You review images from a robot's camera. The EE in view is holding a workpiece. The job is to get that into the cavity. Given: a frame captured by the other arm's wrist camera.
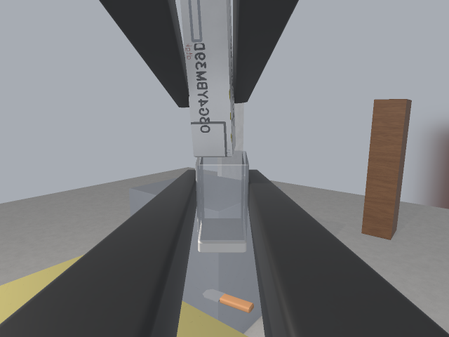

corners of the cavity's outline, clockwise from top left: (202, 151), (242, 151), (244, 164), (199, 164)
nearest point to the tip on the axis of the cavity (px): (222, 154)
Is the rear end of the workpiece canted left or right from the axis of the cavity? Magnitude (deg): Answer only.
3 deg left
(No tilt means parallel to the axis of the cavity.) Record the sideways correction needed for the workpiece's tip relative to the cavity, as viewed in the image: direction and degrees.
Left, 3°
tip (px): (215, 151)
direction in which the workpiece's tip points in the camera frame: [0.05, 0.94, 0.35]
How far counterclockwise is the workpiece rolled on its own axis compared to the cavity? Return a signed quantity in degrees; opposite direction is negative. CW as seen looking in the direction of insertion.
-7
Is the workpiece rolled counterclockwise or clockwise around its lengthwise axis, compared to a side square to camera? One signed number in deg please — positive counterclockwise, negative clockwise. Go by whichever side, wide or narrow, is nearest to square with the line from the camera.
-10
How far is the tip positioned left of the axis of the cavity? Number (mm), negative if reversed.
+3
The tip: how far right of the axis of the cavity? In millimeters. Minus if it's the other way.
-3
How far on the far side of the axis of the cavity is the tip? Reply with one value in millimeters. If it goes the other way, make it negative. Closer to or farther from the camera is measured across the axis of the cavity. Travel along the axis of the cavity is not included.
+5
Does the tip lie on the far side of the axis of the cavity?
yes
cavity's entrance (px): (222, 157)
